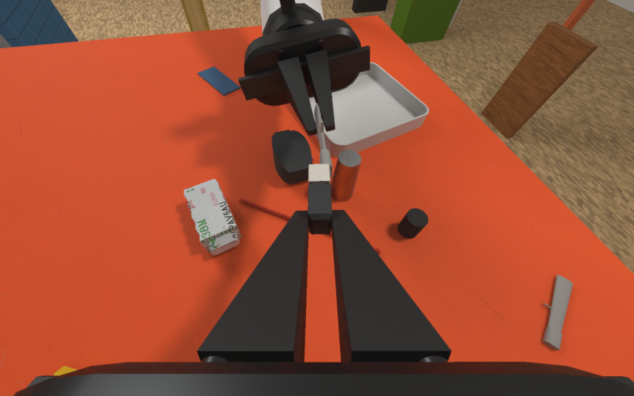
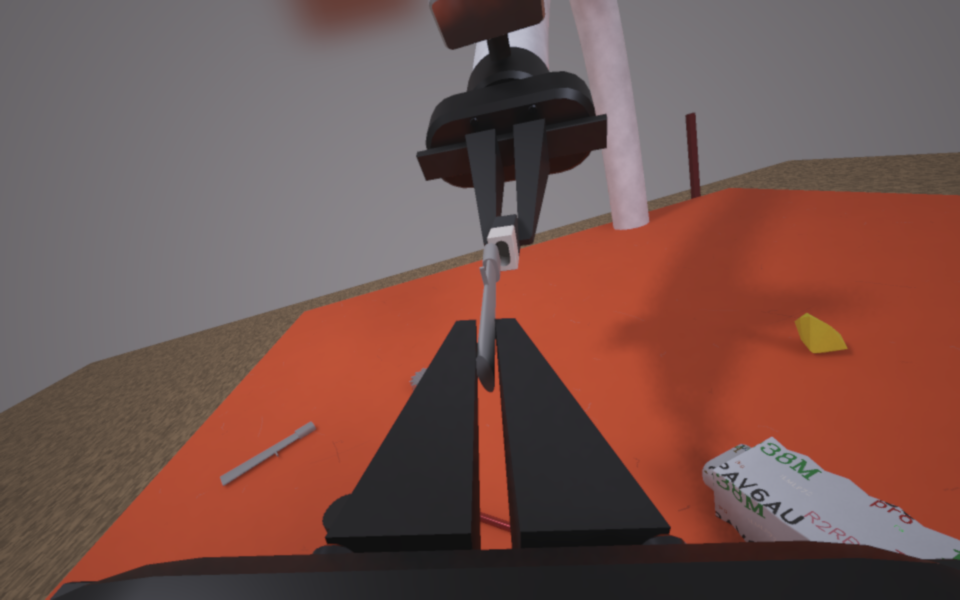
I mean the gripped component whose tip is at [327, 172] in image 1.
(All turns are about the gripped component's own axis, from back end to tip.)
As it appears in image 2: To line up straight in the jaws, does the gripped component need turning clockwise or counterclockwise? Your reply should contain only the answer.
Clockwise
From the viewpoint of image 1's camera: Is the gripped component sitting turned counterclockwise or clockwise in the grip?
Clockwise
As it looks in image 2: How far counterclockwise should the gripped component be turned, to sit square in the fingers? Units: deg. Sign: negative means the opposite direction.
-10.9
